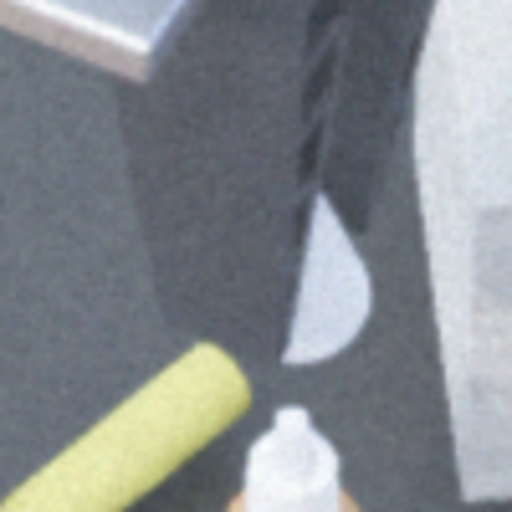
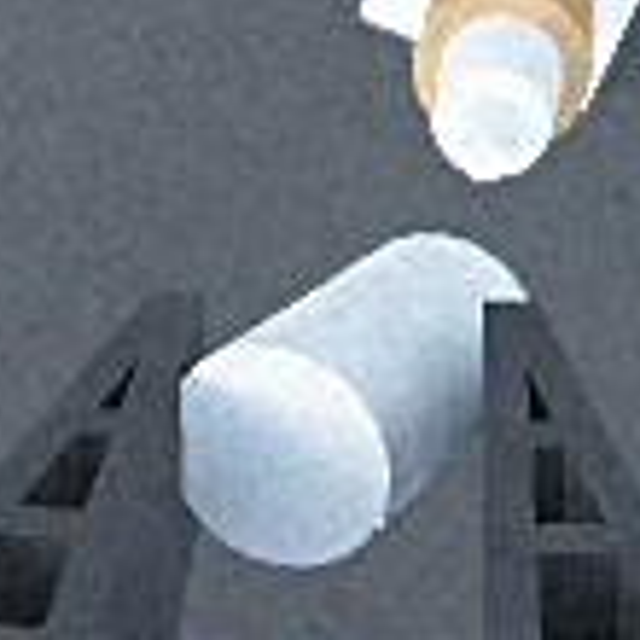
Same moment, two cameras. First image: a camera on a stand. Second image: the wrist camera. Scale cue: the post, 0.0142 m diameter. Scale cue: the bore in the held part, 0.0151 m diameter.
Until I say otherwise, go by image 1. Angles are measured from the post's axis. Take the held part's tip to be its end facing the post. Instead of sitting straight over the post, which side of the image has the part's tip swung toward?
Right
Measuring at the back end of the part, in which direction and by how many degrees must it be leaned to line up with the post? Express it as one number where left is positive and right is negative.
-15.0°
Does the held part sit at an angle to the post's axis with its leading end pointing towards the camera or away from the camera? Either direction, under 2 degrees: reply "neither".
away
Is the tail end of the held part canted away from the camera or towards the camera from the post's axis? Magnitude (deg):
towards, 11.0 degrees
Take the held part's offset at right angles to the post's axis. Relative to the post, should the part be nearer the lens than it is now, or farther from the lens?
Farther
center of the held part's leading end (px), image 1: [305, 302]
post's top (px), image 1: [291, 419]
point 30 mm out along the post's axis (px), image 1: [289, 292]
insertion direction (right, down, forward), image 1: [0.01, 0.56, 0.83]
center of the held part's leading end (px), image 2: [440, 329]
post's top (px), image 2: [485, 162]
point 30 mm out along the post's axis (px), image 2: [462, 290]
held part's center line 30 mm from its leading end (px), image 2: [297, 440]
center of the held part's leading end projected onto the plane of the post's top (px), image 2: [467, 191]
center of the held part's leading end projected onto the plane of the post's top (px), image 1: [307, 437]
